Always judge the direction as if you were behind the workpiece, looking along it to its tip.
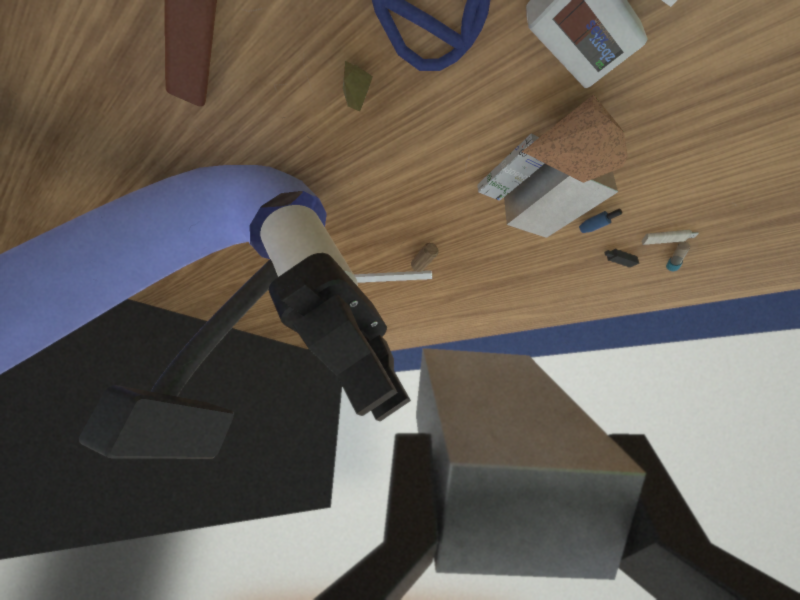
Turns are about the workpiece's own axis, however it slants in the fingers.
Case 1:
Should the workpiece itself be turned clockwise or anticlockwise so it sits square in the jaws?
anticlockwise

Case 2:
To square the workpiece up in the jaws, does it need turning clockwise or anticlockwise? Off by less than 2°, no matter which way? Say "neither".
anticlockwise
